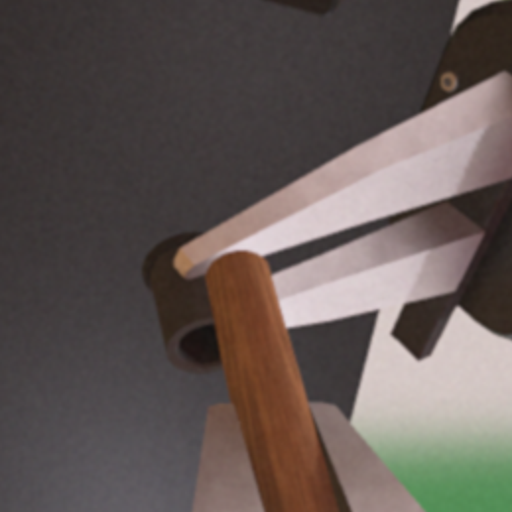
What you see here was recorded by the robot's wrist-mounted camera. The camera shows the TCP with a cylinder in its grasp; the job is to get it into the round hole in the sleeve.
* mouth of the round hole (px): (209, 346)
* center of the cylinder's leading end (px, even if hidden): (236, 269)
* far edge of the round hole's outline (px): (214, 364)
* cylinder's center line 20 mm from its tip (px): (257, 356)
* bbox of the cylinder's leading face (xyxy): [211, 251, 260, 287]
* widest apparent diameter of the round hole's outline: 62 px
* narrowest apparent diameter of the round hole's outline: 38 px
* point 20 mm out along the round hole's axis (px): (231, 431)
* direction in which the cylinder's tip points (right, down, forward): [-0.01, -0.65, 0.76]
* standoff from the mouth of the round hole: 4.9 mm
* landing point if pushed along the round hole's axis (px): (229, 250)
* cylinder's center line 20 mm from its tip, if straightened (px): (266, 359)

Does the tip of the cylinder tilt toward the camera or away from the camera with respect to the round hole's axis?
away

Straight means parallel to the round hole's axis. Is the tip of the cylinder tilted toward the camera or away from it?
away

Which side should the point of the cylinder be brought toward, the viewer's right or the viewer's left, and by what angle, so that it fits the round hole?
The viewer's left, 3°

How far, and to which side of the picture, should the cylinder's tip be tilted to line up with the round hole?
3° to the left

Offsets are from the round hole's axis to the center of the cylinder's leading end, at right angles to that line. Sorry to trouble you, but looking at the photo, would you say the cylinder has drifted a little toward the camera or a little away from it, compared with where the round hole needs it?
toward

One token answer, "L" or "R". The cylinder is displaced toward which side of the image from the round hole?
R

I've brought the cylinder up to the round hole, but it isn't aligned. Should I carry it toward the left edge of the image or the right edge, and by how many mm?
The left edge, 8.8 mm
